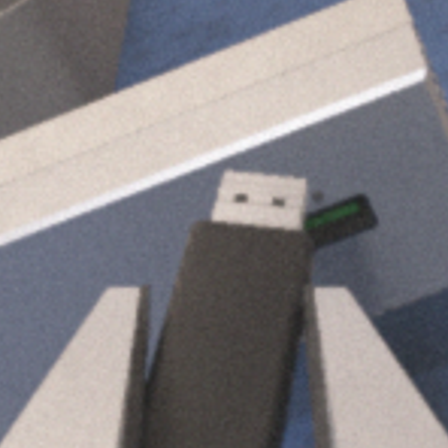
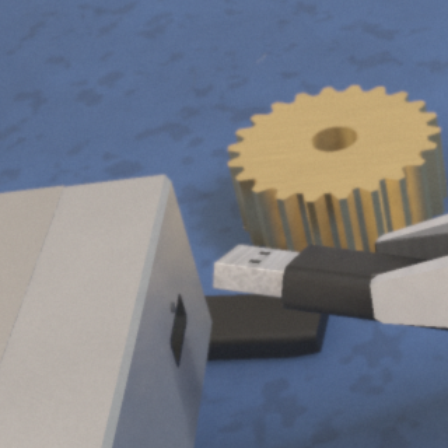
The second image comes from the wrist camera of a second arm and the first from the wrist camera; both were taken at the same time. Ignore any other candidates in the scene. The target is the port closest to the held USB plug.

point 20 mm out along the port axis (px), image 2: [291, 314]
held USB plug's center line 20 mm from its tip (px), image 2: [342, 281]
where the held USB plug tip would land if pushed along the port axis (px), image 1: [263, 148]
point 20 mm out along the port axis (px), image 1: [341, 296]
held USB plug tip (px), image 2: [225, 265]
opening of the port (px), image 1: [330, 224]
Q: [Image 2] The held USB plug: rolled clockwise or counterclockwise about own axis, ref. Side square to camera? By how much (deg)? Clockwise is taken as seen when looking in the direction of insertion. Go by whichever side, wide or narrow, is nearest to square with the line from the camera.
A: counterclockwise, 17.7°
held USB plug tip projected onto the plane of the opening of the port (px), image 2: [152, 275]
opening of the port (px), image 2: [178, 329]
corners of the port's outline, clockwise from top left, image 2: [179, 296], [186, 317], [177, 364], [171, 343]
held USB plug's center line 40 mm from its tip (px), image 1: [215, 405]
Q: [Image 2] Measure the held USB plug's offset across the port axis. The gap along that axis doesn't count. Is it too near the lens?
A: Yes
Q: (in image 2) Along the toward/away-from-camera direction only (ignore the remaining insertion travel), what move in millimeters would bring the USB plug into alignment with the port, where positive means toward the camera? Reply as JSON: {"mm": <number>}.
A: {"mm": -14}
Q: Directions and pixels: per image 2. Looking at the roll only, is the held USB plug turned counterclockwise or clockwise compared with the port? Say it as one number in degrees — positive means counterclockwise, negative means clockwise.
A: -23.6
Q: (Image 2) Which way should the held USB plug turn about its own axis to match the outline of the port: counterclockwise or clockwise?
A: counterclockwise
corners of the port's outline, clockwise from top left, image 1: [287, 225], [362, 196], [374, 223], [299, 251]
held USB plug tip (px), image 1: [266, 185]
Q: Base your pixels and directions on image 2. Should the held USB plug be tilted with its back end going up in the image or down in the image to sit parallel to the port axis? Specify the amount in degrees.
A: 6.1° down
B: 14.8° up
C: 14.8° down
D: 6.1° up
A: B
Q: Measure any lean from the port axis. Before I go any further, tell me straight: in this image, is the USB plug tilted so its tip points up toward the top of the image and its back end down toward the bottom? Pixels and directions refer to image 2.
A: Yes
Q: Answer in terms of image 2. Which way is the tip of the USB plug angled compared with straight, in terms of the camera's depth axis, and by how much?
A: Away from the camera, 6.6°
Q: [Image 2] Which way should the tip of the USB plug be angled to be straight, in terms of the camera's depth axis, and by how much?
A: Toward the camera, 6.6°
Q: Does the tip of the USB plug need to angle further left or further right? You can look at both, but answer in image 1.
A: Further left
